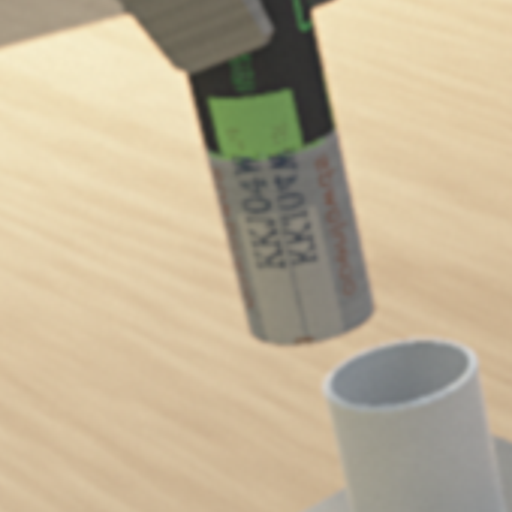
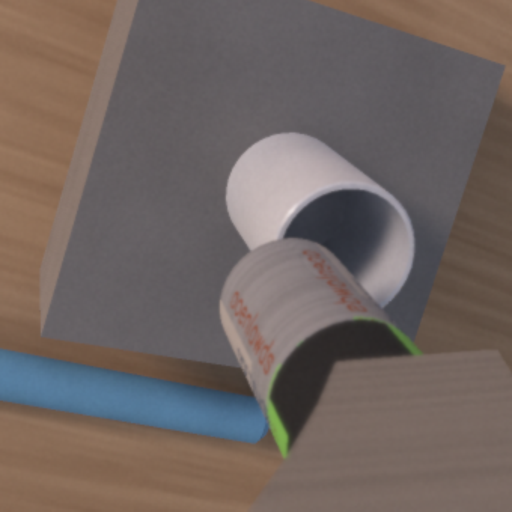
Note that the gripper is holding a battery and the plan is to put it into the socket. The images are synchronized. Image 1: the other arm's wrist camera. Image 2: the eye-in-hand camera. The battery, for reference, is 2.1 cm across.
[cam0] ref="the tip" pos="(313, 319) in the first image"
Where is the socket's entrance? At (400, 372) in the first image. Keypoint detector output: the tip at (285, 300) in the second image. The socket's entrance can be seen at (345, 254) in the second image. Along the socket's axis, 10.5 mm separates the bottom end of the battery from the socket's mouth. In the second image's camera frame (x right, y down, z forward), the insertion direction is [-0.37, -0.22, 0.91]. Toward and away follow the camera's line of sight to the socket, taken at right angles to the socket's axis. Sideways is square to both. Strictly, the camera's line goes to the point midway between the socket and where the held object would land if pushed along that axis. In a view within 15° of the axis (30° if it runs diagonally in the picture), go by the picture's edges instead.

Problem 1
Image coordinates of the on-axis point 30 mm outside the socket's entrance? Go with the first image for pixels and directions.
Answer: (367, 214)
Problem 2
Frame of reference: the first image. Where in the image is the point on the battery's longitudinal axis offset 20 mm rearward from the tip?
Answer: (288, 213)
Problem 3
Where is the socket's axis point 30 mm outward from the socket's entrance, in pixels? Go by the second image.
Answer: (406, 319)
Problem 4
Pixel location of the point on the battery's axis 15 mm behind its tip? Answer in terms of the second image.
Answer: (310, 337)
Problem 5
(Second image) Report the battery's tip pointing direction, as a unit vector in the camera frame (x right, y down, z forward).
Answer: [-0.37, -0.22, 0.91]
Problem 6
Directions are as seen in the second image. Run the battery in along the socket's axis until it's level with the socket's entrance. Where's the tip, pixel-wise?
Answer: (270, 278)
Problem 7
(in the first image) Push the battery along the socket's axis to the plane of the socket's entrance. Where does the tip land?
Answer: (325, 372)
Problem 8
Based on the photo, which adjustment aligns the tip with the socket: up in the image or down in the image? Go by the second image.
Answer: up
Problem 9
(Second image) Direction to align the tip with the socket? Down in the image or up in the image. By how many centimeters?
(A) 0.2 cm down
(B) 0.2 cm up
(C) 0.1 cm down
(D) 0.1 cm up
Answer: B
